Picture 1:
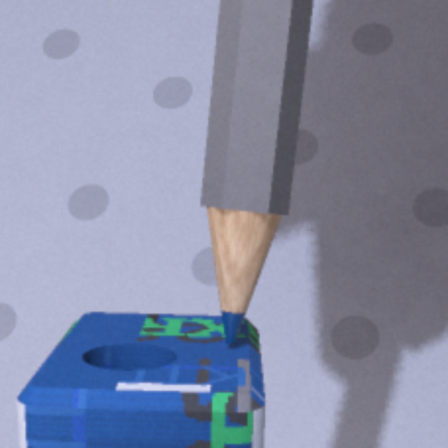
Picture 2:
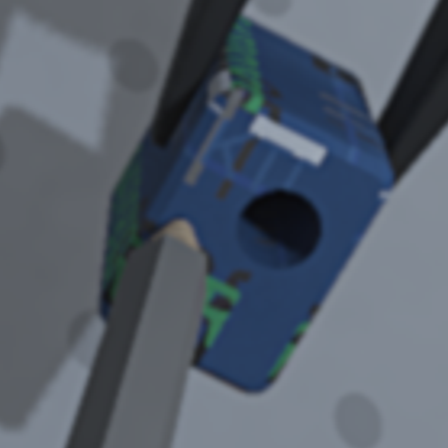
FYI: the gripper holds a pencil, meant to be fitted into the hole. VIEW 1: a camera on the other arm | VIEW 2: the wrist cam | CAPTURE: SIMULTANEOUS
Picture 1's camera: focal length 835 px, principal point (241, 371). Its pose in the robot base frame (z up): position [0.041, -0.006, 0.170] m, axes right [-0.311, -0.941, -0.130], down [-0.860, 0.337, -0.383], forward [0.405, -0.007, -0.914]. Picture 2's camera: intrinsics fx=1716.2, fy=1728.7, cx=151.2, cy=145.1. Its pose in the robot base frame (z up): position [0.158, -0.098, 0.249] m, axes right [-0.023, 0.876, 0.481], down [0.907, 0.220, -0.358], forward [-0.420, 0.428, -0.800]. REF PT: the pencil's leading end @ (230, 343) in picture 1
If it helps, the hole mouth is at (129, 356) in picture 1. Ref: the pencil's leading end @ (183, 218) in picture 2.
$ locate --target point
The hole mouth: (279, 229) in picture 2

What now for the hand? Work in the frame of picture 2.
Tilt the pencil's tail end 6.7° right and 2.2° toward the camera, pivoting on its leading end. Shift the pencil 11 mm right and 2 mm away from the camera. Then push it straight in.
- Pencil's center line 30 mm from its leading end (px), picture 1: (260, 60)
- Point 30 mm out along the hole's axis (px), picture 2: (295, 339)
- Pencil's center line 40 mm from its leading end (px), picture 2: (135, 389)
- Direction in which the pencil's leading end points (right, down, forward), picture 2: [0.13, -0.37, 0.92]
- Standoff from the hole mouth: 1 mm
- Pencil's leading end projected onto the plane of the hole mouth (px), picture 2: (183, 216)
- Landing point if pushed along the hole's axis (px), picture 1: (230, 349)
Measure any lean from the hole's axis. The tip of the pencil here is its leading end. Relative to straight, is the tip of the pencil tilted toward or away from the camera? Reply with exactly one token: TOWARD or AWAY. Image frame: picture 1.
TOWARD
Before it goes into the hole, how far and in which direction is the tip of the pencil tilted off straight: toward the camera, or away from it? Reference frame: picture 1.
5.2° toward the camera
